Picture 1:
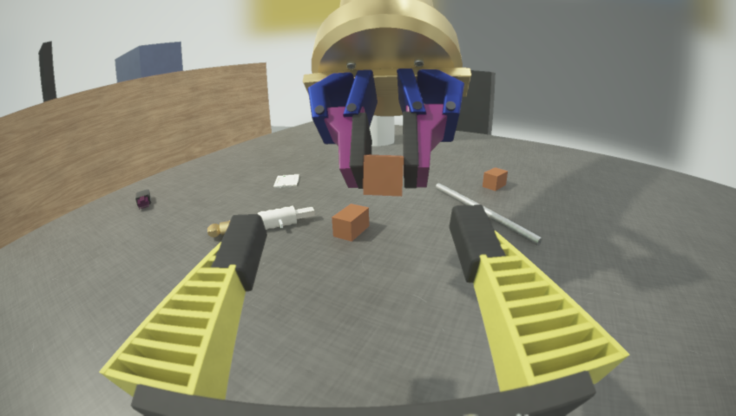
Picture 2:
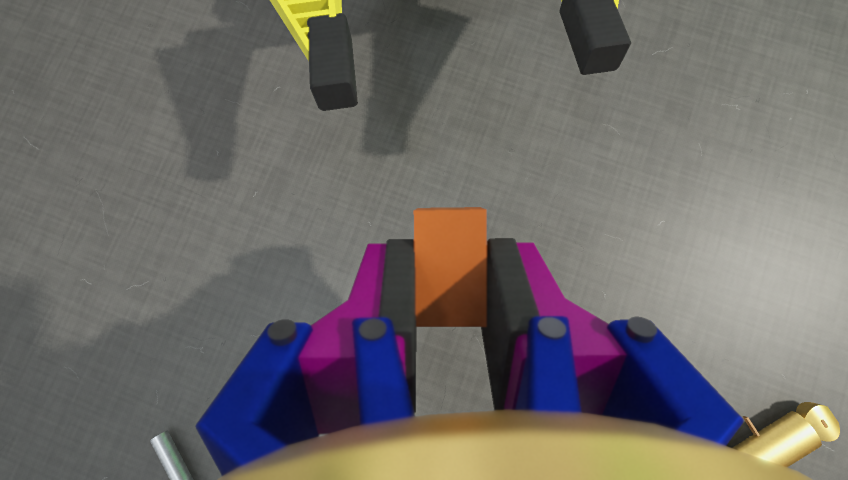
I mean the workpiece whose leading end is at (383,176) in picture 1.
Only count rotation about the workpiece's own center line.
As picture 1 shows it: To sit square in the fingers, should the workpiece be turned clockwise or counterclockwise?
counterclockwise
